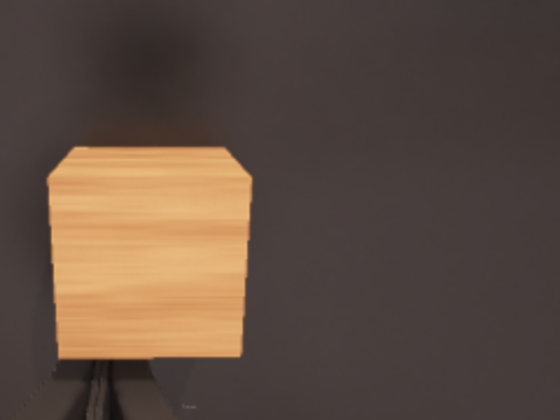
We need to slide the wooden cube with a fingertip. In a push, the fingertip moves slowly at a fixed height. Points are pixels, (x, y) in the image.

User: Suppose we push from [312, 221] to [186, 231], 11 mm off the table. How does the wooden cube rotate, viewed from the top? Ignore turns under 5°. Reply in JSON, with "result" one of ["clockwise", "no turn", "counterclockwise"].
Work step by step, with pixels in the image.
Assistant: In the image, it goes mostly left.
The center of mass is at [150, 242]. Projected to the push's height, it's at [149, 234].
The push's line passes through the center of mass.
Pushing left, through the center of mass, slides it with almost no turn.
Answer: {"result": "no turn"}
